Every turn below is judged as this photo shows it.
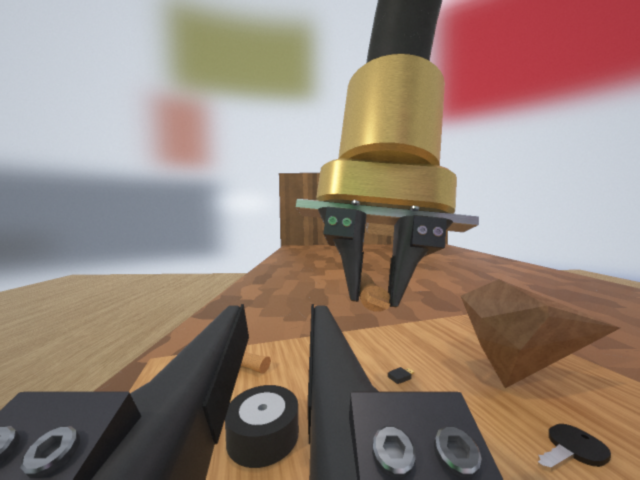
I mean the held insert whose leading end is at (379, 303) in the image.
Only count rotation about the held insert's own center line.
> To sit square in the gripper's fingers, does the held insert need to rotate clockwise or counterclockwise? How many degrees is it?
Counterclockwise, 16 degrees

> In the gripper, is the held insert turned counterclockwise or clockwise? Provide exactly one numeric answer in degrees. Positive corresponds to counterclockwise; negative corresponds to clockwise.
-16
